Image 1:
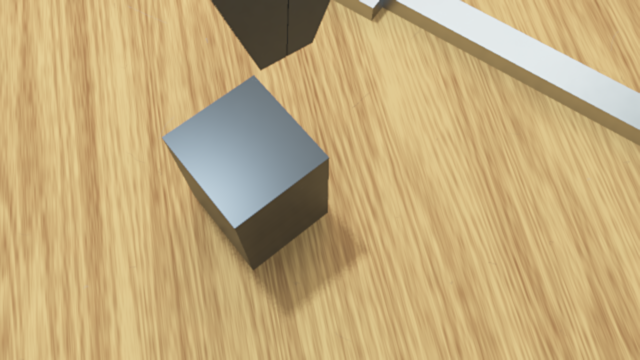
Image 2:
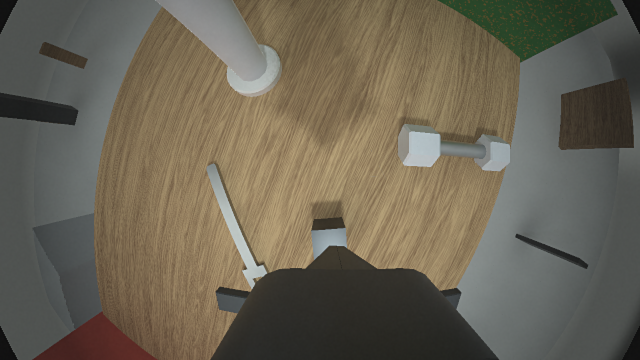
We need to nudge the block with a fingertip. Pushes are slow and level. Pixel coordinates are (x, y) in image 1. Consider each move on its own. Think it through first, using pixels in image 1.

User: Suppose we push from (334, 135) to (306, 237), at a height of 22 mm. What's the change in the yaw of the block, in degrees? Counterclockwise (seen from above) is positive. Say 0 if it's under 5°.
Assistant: Center of mass: (253, 178)
Looking along the push, its line passes 27 mm left of the center of mass.
Pushing on the left turns it clockwise.
Answer: -45

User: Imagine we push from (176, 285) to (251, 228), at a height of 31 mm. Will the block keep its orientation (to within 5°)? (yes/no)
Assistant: Center of mass: (253, 178)
Looking along the push, its line passes 17 mm right of the center of mass.
Pushing on the right turns it counterclockwise.
Answer: no

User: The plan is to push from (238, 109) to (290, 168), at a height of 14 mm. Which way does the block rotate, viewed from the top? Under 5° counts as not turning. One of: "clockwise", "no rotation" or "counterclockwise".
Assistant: Center of mass: (253, 178)
Looking along the push, its line passes 19 mm left of the center of mass.
Pushing on the left turns it clockwise.
Answer: clockwise
